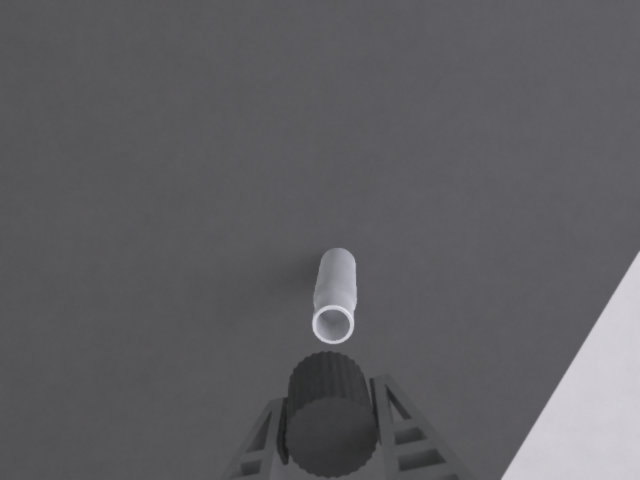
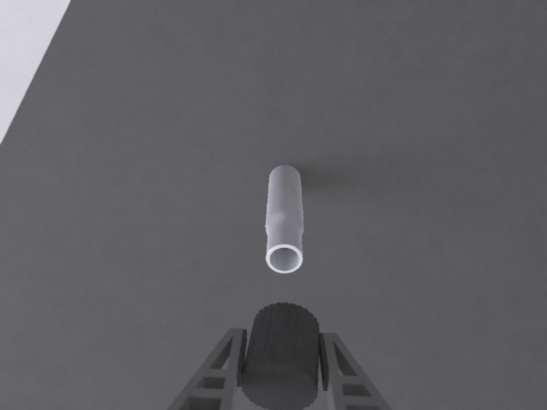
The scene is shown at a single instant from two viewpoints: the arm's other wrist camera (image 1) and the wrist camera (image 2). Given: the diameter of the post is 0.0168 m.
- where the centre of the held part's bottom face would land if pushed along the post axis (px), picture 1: (332, 329)
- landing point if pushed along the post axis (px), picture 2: (286, 256)
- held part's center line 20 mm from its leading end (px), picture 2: (280, 375)
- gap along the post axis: 40.7 mm

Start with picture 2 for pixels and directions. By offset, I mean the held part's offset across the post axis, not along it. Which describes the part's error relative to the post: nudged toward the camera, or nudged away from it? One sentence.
It's nudged toward the camera.

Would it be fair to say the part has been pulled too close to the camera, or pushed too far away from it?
pulled
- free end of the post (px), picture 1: (332, 325)

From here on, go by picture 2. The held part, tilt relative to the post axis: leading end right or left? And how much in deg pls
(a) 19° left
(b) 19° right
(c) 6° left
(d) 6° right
d

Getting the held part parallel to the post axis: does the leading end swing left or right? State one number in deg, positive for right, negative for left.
-6
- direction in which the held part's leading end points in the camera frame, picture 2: [0.13, -0.50, 0.86]
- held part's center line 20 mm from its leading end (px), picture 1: (330, 426)
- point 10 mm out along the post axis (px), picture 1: (331, 336)
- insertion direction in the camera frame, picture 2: [0.03, -0.51, 0.86]

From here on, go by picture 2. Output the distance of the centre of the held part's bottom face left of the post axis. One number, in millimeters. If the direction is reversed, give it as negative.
-0.9
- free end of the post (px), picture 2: (284, 259)
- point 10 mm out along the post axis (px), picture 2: (284, 274)
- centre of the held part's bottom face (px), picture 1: (327, 386)
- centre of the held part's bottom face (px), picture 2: (286, 326)

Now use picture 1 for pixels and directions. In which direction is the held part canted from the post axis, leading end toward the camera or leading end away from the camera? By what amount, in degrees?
away, 2°
